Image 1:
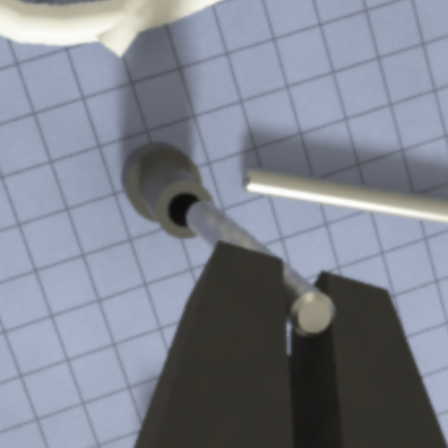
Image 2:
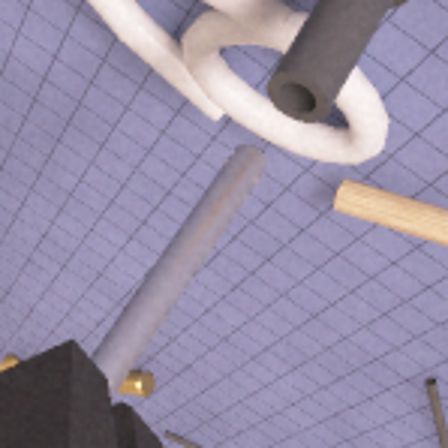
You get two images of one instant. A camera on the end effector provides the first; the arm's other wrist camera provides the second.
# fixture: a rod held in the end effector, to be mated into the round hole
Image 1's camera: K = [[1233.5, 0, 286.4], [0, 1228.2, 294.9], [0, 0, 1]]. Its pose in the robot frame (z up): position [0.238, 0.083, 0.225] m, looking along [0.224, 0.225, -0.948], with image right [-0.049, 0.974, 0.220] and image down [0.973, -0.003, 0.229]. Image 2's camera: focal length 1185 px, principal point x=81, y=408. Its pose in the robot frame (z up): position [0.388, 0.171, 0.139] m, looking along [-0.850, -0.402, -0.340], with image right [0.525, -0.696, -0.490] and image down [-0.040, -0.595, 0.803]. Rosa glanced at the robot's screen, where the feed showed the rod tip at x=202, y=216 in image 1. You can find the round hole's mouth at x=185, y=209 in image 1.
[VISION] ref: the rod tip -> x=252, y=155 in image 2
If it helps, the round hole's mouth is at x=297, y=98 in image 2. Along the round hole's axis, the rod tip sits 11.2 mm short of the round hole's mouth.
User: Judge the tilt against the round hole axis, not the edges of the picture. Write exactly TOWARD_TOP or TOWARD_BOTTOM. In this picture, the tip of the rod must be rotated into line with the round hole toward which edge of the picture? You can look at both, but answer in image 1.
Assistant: TOWARD_BOTTOM
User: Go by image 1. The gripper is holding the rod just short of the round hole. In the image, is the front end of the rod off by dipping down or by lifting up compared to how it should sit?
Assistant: up
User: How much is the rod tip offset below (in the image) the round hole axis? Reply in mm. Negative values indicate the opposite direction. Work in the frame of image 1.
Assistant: -0.8
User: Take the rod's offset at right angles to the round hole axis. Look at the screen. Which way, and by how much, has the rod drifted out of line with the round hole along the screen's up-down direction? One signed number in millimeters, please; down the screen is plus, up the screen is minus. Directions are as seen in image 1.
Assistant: -0.8 mm
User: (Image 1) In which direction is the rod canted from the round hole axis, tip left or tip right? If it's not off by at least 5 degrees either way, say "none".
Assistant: none
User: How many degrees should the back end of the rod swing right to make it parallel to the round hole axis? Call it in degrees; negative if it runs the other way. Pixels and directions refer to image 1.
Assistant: -4
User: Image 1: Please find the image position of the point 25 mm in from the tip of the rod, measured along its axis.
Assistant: x=244, y=254
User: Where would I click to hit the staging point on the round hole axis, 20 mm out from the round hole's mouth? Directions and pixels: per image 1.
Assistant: x=205, y=233
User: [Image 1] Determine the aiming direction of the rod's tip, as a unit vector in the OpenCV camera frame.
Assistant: [-0.28, -0.25, 0.93]
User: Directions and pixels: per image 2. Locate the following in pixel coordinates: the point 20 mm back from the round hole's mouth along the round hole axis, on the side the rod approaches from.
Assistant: x=231, y=207
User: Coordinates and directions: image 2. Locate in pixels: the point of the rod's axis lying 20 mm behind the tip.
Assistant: x=179, y=262
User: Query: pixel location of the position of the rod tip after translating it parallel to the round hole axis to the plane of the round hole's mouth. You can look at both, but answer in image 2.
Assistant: x=289, y=95
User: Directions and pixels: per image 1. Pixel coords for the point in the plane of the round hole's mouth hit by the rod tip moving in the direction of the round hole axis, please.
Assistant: x=191, y=204
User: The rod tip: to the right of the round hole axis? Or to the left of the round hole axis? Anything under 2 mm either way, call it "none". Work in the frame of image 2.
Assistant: none
